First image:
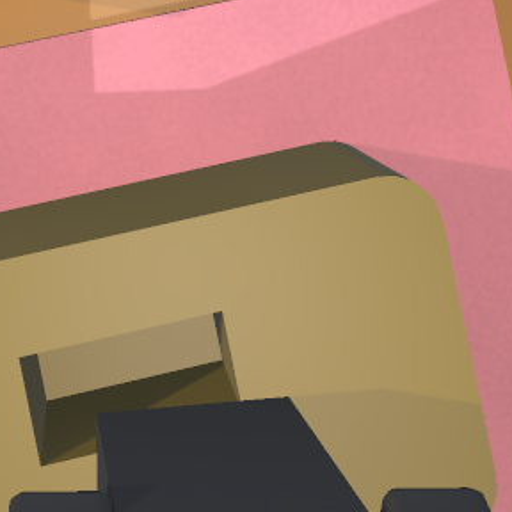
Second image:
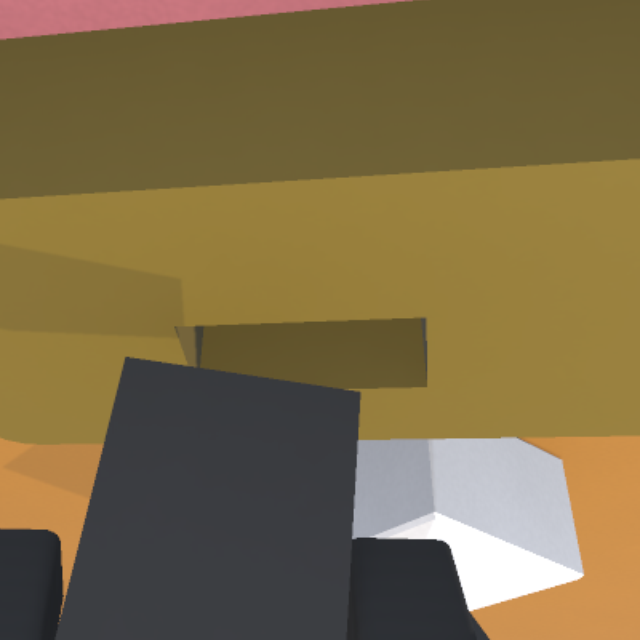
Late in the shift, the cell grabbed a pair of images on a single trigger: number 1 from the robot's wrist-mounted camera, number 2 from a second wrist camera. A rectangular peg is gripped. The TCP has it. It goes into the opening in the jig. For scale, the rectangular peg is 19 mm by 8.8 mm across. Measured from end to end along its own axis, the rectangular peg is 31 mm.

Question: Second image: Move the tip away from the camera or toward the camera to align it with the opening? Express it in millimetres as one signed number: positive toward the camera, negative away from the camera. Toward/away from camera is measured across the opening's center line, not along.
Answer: -3.3
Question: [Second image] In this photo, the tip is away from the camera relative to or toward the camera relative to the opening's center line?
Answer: toward
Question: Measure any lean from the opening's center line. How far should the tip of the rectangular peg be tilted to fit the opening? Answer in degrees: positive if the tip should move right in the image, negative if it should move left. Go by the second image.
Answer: -5°
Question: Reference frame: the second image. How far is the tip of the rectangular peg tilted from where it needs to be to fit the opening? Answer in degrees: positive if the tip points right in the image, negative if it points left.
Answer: +5°
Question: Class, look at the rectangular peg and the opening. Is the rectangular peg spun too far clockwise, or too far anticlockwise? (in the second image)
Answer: clockwise
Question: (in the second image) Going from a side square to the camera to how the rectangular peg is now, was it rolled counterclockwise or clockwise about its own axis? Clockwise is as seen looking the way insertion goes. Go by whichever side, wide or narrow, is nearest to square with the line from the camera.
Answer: counterclockwise
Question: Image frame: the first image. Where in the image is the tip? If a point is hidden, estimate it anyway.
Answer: (194, 451)
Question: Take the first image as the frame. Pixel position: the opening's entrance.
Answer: (132, 388)
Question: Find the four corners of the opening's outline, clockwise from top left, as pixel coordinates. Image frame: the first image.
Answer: (18, 357), (222, 310), (244, 418), (40, 466)
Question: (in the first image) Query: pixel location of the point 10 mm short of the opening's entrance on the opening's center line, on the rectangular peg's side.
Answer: (138, 444)
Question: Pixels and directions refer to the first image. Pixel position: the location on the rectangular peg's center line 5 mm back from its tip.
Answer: (207, 482)
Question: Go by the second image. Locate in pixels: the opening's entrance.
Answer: (304, 357)
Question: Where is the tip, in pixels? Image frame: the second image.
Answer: (239, 400)
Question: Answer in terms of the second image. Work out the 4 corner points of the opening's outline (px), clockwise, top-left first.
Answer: (174, 326), (426, 317), (427, 387), (197, 392)
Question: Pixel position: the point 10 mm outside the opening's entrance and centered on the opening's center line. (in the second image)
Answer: (303, 462)
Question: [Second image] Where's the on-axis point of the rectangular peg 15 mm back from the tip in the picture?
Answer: (211, 585)
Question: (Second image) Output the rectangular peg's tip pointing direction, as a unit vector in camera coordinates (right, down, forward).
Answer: [0.16, -0.74, 0.66]
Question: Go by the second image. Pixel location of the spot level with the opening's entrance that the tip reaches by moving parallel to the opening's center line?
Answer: (243, 335)
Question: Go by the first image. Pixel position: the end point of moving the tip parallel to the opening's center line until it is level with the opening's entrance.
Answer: (186, 415)
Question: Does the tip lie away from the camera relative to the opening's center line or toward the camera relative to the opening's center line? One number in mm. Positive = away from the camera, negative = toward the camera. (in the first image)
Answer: 3.9
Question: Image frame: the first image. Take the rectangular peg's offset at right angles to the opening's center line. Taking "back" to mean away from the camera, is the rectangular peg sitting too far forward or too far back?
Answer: too far back
